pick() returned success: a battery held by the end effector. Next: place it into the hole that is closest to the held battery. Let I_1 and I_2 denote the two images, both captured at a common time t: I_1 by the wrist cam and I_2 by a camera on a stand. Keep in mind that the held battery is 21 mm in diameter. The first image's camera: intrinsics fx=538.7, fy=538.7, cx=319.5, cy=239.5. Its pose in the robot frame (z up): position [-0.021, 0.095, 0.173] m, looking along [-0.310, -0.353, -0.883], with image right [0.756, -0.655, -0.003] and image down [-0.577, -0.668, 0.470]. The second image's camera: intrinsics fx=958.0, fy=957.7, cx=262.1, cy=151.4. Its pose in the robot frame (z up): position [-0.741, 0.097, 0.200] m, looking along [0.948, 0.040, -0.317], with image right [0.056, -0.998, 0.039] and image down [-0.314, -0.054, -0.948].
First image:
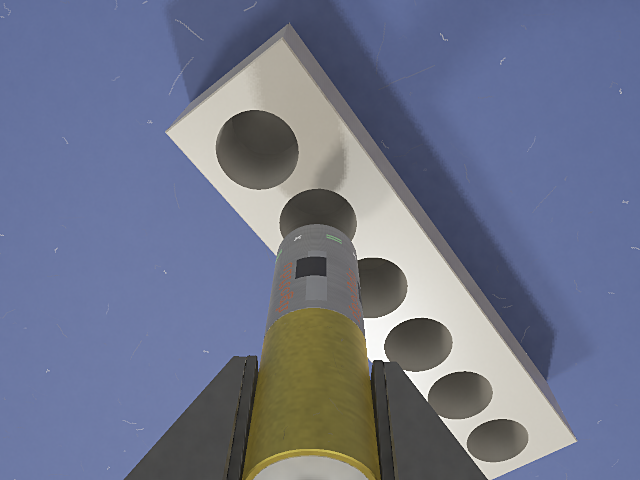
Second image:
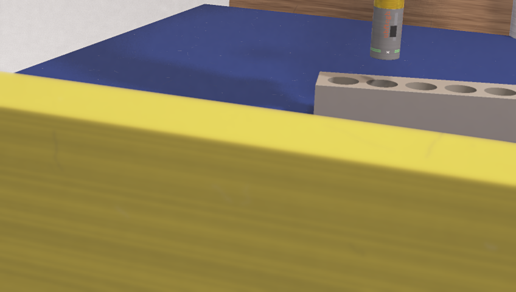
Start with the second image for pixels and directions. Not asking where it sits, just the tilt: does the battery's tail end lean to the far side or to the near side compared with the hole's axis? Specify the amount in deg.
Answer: 0 degrees
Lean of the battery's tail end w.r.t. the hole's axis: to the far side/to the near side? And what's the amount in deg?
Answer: 0 degrees
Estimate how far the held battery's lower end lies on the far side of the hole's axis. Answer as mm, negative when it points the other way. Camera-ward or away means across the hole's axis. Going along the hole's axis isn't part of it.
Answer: -0.4
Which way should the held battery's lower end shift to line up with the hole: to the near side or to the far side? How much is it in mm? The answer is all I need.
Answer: 0.4 mm to the far side
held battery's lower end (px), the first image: (316, 259)
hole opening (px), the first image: (318, 224)
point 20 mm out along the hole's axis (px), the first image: (317, 258)
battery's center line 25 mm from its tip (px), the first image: (315, 316)
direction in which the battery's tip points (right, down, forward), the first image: [0.01, -0.48, 0.88]
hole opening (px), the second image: (382, 83)
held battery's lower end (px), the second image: (384, 56)
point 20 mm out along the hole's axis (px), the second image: (384, 56)
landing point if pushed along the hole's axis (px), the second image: (382, 83)
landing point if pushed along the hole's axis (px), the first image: (317, 225)
